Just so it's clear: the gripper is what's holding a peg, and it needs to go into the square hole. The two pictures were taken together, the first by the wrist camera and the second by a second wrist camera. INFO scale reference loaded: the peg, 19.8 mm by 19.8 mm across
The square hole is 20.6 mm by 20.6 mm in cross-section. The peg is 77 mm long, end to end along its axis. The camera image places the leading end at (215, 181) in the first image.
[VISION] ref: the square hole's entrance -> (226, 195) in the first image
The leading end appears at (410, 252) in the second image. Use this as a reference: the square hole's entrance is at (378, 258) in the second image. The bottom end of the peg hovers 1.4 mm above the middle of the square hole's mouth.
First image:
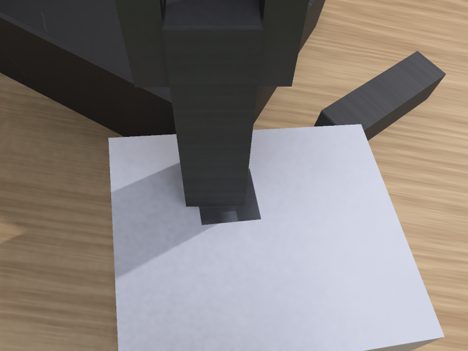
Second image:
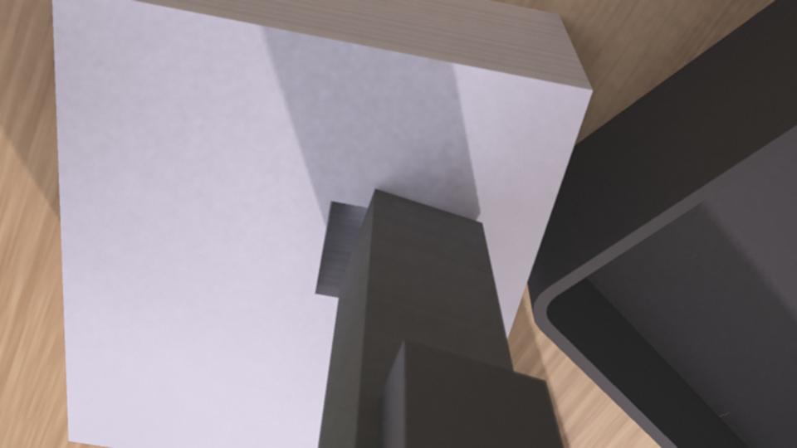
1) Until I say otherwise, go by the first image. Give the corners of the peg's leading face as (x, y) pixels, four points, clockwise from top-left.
(188, 159), (240, 159), (242, 205), (187, 205)
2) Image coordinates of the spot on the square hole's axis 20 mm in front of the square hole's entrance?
(235, 164)
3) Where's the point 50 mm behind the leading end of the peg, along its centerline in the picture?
(213, 84)
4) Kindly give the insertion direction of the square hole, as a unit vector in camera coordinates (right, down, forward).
[-0.14, 0.52, 0.84]
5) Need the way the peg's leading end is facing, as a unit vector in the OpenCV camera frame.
[-0.03, 0.51, 0.86]
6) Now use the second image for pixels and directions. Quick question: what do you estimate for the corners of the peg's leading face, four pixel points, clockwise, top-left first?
(377, 190), (478, 223), (441, 309), (344, 280)
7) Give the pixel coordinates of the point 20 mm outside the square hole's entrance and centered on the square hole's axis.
(372, 329)
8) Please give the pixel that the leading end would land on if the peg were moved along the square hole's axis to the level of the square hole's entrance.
(410, 247)
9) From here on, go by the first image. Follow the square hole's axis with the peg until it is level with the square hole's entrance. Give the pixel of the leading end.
(214, 183)
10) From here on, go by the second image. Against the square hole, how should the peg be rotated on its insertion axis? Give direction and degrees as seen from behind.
Anticlockwise 8°
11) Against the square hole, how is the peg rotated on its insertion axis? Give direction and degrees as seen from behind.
Clockwise 8°
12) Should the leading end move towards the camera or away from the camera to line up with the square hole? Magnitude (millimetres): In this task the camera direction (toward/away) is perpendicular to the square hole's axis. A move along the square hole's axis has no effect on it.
Away, 3 mm
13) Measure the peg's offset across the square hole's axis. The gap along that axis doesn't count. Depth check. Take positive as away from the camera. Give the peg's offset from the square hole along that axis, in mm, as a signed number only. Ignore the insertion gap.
-3
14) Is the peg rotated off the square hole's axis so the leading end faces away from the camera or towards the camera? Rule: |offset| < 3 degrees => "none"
Away
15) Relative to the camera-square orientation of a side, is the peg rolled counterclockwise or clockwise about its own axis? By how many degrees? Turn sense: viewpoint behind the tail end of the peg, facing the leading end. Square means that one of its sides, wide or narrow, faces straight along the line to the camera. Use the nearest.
Clockwise, 21 degrees
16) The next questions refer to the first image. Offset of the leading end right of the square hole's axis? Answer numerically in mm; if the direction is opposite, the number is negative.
-5
